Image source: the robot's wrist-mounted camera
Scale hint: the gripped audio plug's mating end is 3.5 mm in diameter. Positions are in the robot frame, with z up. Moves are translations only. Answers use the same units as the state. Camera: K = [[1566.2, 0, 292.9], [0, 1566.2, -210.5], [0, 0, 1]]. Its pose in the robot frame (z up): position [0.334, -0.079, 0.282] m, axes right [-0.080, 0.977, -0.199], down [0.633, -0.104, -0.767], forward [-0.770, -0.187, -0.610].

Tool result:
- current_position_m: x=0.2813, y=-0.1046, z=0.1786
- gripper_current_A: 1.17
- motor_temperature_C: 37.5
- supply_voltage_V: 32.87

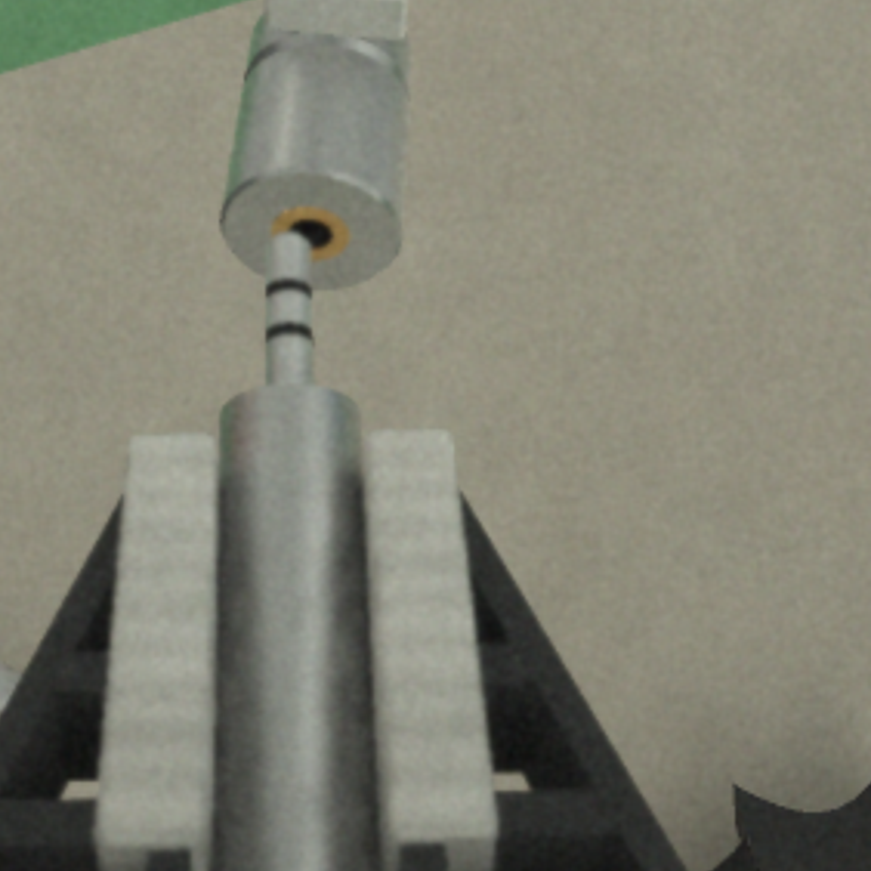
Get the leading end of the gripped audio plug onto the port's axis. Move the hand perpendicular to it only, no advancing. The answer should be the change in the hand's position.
x=0.0008, y=-0.0007, z=-0.0092
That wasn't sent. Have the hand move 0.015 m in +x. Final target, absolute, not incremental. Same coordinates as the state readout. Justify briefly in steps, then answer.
Now at x=0.2813, y=-0.1046, z=0.1786
Move by x=0.0150, y=0.0000, z=0.0000
x: 0.2813 + 0.0150 = 0.2963
y: -0.1046 + 0.0000 = -0.1046
z: 0.1786 + 0.0000 = 0.1786
=> x=0.2963, y=-0.1046, z=0.1786
